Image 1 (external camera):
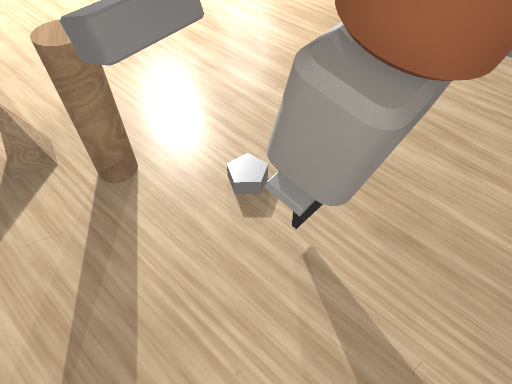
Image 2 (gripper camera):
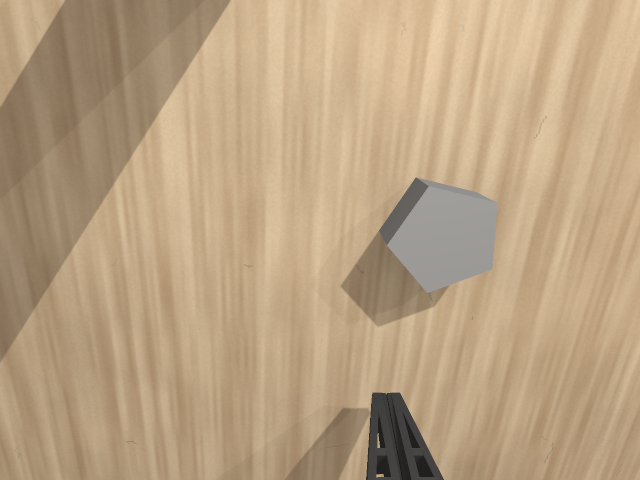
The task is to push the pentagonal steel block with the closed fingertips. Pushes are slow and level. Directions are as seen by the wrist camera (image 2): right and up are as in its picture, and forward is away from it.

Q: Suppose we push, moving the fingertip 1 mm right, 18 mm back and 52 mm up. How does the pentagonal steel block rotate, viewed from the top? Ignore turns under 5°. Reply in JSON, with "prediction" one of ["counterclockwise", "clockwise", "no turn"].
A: {"prediction": "clockwise"}

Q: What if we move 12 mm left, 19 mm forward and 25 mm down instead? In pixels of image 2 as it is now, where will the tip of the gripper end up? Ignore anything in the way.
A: (349, 438)
